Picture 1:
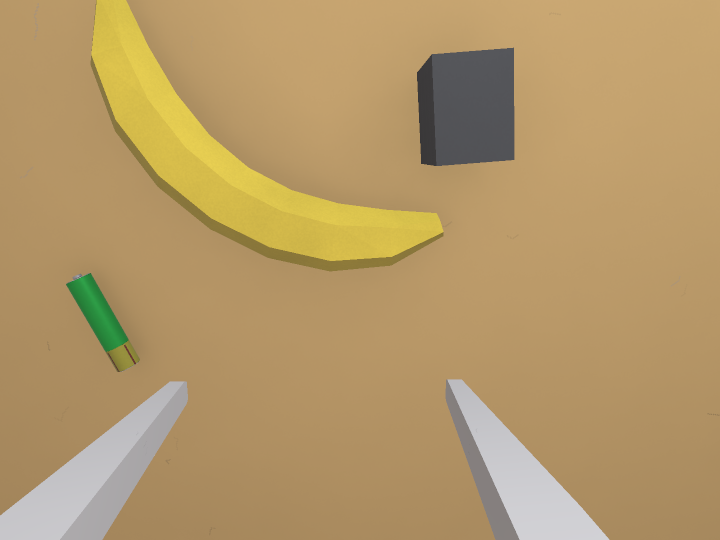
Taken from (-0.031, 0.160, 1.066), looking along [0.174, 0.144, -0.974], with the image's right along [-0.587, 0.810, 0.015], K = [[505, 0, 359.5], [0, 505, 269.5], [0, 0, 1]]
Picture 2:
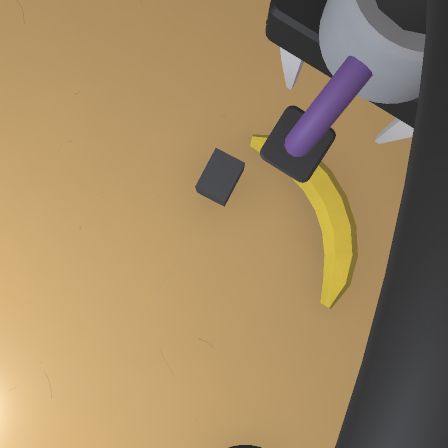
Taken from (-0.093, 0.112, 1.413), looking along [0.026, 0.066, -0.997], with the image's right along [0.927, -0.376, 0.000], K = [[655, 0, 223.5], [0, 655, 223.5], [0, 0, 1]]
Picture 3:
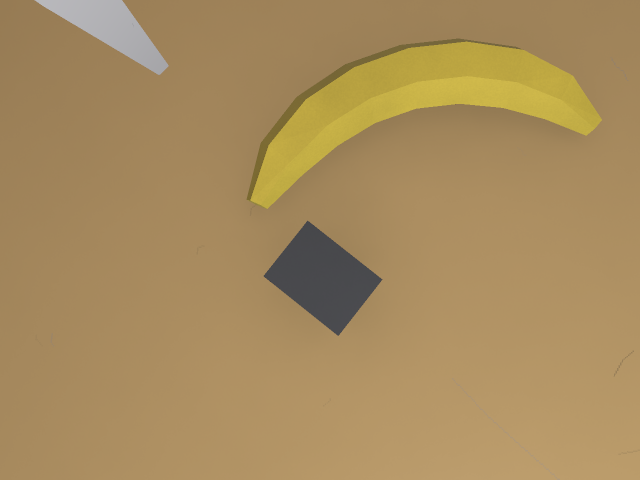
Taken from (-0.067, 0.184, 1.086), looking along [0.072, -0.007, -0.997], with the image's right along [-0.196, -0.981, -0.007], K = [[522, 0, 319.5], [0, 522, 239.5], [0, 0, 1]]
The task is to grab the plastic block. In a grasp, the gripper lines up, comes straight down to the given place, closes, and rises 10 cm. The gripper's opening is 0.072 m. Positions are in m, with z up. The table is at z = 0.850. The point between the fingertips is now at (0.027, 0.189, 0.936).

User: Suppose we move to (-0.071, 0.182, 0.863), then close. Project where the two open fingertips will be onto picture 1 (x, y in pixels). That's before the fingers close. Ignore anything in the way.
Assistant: (366, 101) and (553, 102)

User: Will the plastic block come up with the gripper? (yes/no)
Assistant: yes

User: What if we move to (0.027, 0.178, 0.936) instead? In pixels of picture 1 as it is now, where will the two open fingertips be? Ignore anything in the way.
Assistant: (153, 369) and (414, 367)

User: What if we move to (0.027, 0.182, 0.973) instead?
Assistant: (100, 454) and (451, 451)

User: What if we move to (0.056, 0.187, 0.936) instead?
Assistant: (127, 463) and (377, 461)

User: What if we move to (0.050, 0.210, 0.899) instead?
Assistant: (234, 421) and (432, 420)

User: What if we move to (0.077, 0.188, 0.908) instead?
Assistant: (132, 459) and (339, 457)

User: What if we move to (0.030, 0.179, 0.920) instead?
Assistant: (168, 355) and (403, 353)

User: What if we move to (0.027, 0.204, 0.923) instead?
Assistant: (241, 396) and (475, 394)
